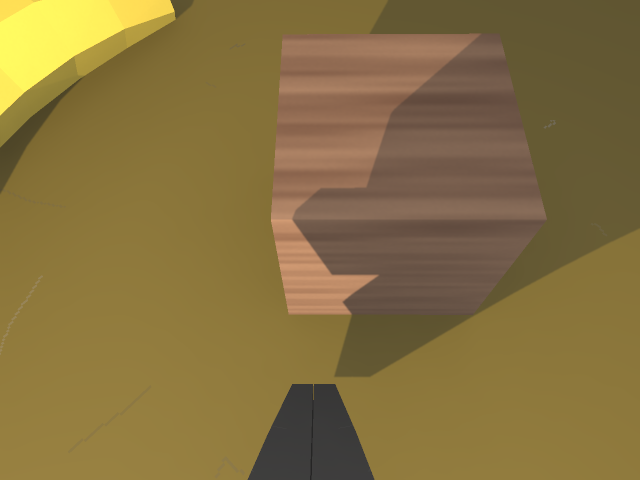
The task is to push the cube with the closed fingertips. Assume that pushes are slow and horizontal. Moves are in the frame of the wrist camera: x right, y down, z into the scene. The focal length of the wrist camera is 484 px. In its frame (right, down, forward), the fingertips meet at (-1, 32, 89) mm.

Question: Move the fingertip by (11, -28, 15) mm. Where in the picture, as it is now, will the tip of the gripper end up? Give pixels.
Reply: (364, 255)

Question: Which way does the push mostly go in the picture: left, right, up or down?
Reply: up

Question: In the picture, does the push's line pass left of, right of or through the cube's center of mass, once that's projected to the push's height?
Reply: Through it

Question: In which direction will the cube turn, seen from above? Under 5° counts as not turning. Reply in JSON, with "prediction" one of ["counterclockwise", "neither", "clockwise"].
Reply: {"prediction": "neither"}
